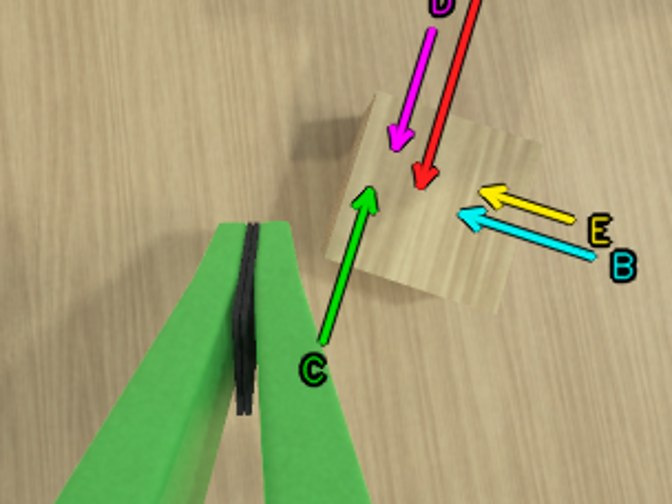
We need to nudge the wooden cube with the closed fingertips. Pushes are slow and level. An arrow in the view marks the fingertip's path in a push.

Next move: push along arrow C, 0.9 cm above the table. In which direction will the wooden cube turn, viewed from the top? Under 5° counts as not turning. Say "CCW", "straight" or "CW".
CW
